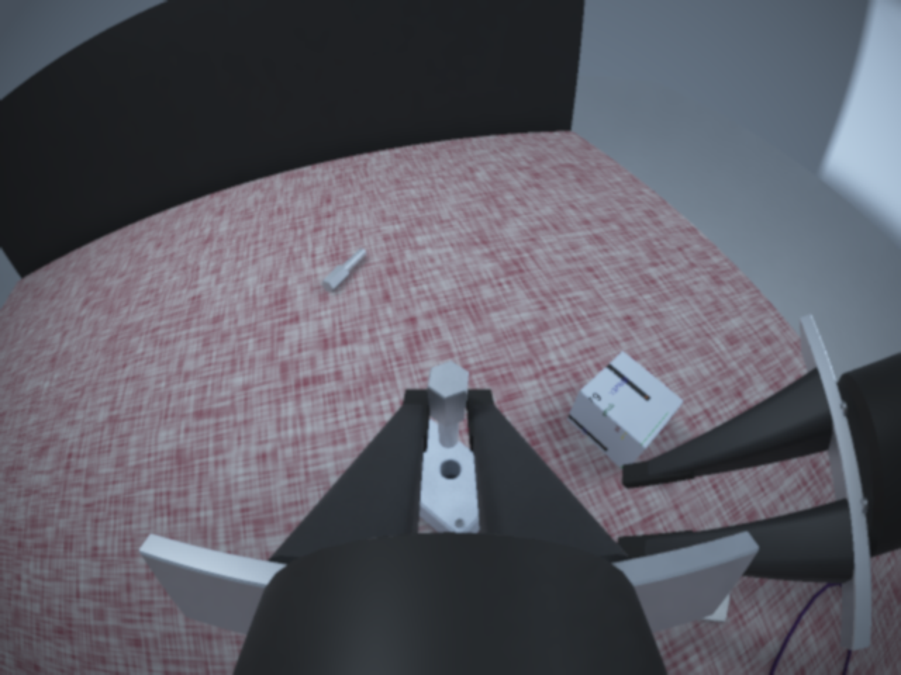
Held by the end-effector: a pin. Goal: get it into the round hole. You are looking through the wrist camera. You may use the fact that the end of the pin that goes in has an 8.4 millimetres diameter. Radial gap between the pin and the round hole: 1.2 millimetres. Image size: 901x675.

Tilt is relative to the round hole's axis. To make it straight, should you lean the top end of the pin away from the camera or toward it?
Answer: away
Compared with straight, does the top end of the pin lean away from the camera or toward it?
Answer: toward
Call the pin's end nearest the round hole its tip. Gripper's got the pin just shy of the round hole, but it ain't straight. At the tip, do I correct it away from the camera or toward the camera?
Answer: Toward
